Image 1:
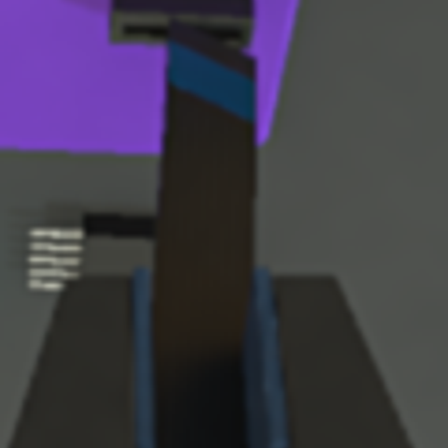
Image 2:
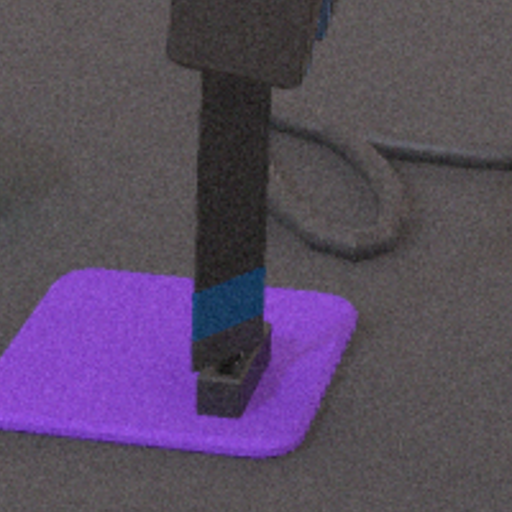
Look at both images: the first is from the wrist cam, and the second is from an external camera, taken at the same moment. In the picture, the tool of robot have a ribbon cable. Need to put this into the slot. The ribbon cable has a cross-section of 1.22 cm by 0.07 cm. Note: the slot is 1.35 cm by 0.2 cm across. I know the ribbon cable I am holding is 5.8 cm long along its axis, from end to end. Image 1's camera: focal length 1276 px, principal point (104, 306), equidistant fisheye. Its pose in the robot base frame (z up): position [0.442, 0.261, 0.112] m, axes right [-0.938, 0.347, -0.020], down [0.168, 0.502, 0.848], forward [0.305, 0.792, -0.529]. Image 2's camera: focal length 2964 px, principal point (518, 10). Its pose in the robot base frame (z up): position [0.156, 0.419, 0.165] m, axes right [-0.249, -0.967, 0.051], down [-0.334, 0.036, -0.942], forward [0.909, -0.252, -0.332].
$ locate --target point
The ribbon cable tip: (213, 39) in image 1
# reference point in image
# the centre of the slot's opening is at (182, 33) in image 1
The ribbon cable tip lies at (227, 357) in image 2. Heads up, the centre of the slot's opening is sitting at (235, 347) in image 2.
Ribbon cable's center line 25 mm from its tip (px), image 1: (207, 210)
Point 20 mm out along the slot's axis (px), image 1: (185, 168)
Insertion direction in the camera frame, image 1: [0.02, -0.85, 0.53]
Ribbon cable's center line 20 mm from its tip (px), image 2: (232, 199)
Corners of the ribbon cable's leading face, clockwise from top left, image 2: (190, 371), (258, 342), (263, 343), (194, 373)
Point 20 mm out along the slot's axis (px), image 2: (238, 194)
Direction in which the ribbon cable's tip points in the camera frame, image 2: [-0.06, 0.96, 0.28]
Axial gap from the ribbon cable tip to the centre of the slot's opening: 0 mm
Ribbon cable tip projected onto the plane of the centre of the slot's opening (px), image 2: (227, 361)
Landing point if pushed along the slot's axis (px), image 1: (213, 36)

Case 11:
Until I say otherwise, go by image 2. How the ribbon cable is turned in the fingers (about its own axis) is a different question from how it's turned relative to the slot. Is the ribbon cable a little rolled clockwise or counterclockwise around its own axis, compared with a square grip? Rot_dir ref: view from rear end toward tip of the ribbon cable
Clockwise

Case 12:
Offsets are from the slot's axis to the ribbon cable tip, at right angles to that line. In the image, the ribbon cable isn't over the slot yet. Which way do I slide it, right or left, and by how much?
Right, 1 mm

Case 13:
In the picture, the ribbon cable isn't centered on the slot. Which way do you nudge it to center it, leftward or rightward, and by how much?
Rightward, 1 mm

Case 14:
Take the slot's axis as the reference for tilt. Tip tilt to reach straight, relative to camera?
3.2° away from the camera.

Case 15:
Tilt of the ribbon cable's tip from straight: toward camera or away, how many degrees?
Toward, 3.2°

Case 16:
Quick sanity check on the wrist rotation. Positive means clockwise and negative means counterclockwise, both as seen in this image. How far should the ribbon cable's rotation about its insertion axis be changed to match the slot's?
-28.0°

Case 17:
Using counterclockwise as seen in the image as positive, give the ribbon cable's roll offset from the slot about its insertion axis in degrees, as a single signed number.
-28.0

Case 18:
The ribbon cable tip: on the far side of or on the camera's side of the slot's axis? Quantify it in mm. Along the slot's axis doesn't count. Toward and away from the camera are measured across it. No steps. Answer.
4 mm to the camera's side

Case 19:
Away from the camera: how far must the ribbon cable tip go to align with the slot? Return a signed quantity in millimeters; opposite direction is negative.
+4

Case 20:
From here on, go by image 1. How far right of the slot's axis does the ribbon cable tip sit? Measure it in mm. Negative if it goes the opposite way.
+4

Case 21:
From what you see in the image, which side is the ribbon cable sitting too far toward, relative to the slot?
The right
